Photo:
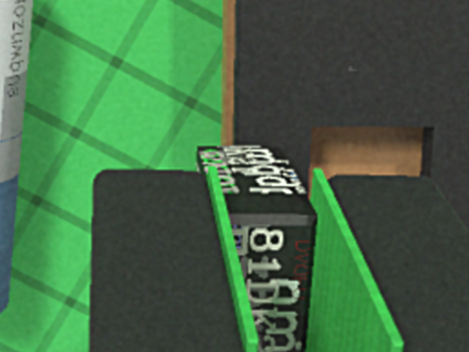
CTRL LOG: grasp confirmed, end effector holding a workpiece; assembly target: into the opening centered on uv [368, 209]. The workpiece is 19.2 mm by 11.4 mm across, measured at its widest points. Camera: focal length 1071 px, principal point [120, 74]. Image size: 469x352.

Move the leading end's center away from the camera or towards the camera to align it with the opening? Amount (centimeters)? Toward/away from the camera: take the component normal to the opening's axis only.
0.63 cm away

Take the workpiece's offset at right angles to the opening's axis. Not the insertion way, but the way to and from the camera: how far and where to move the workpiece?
6.3 mm farther from the camera

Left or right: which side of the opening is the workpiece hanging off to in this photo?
left

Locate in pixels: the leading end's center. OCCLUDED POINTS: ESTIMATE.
[233, 208]

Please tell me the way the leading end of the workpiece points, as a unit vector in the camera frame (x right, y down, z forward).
[-0.05, -0.27, 0.96]

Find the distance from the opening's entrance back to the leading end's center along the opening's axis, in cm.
0.06

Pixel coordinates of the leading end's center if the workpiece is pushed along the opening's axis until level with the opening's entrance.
[232, 206]

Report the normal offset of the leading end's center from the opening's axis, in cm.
1.89
